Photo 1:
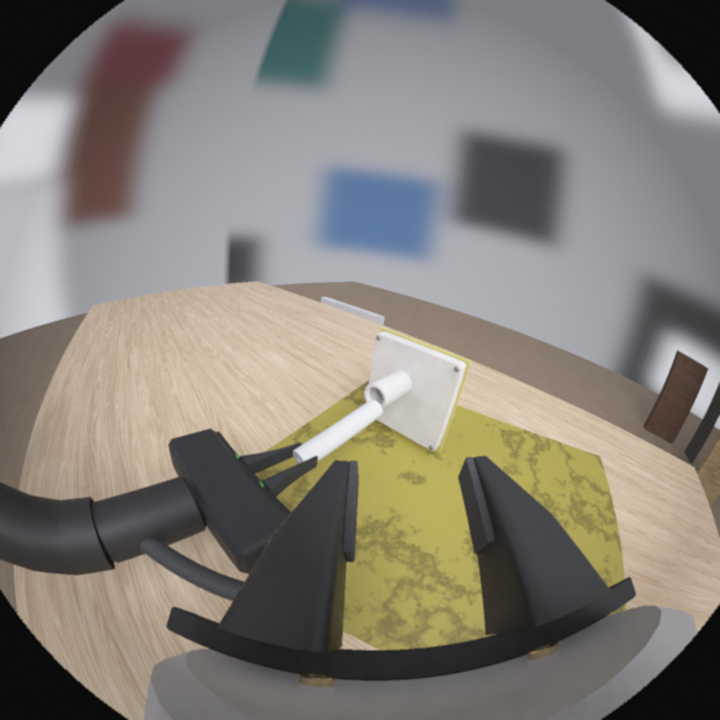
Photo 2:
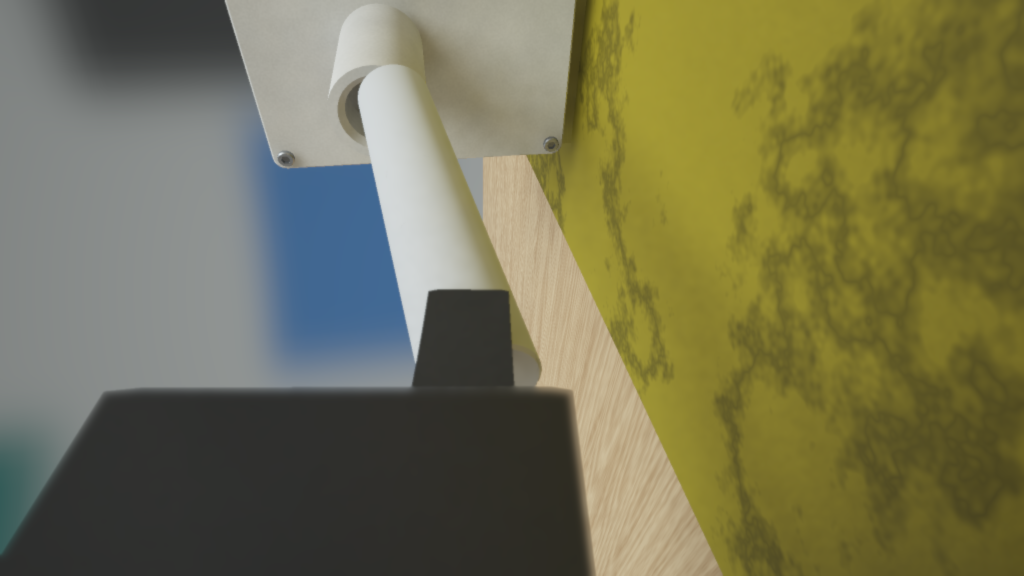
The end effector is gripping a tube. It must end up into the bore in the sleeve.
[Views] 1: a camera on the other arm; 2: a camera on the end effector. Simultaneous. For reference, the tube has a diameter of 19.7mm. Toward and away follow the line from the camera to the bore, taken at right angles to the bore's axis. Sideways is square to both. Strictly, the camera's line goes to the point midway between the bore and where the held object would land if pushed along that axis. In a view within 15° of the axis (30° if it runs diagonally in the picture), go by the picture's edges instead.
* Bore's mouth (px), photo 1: (375, 397)
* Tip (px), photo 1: (375, 408)
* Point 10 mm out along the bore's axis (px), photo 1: (369, 400)
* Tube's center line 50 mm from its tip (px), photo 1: (340, 432)
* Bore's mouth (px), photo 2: (378, 114)
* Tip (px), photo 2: (394, 99)
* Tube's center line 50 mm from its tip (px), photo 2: (427, 204)
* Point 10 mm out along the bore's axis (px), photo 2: (378, 130)
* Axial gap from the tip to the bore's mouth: 9.5 mm
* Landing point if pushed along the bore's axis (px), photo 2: (394, 84)
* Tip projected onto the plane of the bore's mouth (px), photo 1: (380, 404)
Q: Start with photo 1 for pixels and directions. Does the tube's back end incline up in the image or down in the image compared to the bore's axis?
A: Down
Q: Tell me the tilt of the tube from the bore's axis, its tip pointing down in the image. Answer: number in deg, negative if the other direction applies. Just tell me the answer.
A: -4
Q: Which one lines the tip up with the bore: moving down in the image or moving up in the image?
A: Up
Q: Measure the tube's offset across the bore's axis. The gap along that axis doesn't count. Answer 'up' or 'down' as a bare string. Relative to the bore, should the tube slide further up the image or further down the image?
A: up
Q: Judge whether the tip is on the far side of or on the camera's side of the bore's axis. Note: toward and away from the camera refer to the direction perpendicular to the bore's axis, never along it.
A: Camera's side
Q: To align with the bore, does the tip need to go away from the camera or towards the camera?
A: Away
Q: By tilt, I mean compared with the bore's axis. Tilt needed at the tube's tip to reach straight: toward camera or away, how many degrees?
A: Away, 7°
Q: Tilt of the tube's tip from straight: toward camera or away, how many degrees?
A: Toward, 7°
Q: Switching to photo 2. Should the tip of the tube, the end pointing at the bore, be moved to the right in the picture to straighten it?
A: Yes
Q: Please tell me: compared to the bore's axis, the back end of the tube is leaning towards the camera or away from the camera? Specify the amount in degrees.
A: 0°
